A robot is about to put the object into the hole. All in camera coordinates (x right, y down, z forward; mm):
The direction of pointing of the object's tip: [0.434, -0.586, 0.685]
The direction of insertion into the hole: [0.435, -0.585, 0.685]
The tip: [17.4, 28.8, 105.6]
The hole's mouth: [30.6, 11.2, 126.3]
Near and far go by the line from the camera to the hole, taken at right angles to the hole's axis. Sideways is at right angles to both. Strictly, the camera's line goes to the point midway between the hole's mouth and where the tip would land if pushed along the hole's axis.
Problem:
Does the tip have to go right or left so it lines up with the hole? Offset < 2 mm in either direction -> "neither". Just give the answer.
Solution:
neither
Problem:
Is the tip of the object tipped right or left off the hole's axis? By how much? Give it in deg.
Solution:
0°
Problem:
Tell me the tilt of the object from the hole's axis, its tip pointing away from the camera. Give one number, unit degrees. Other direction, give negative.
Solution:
0
